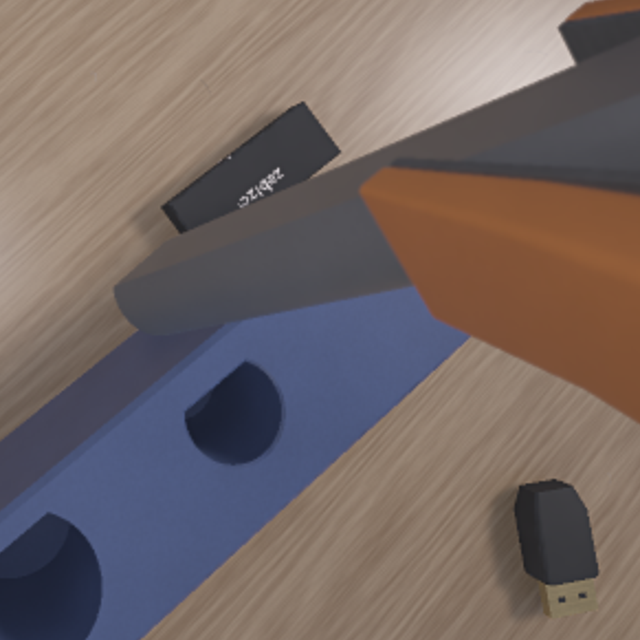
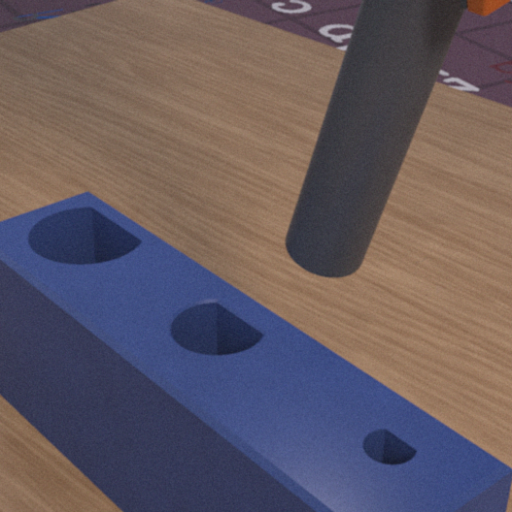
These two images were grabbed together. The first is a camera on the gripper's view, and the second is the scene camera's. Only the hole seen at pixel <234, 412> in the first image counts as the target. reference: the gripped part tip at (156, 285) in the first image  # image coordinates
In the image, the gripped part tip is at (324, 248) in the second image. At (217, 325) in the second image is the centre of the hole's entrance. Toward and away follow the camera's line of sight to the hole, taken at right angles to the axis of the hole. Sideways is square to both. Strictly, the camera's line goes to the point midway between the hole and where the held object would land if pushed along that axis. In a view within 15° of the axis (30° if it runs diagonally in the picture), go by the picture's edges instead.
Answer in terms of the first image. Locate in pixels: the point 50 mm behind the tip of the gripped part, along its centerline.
(343, 224)
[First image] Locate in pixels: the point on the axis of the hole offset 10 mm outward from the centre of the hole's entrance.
(254, 423)
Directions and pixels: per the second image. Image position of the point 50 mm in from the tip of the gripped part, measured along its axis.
(390, 67)
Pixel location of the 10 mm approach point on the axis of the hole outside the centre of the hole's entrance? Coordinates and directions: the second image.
(217, 286)
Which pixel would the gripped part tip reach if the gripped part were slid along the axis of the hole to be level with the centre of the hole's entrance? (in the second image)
(322, 279)
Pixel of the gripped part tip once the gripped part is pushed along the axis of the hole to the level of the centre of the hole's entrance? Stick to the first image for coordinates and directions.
(146, 284)
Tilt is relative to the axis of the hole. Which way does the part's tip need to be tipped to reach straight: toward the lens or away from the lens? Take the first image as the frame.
Away from the lens, by 10°.
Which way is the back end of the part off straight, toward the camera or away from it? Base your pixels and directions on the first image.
Away from the camera, by 10°.
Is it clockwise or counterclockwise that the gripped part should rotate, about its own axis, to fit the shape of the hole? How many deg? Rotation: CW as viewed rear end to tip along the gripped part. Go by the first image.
0°
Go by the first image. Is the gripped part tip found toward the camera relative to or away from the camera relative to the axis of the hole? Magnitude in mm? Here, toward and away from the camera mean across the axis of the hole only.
Toward, 25.1 mm
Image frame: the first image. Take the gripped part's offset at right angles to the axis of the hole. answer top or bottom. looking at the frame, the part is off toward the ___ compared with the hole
top
